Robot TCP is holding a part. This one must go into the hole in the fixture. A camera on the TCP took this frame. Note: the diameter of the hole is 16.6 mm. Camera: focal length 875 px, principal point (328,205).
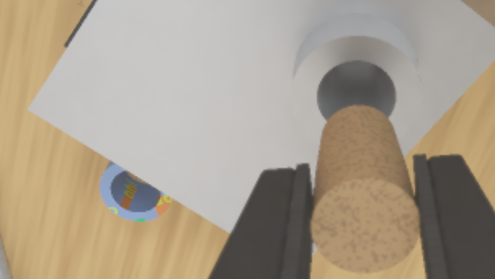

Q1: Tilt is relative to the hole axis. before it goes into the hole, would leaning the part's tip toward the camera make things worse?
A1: no
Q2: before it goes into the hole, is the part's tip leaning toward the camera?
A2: no
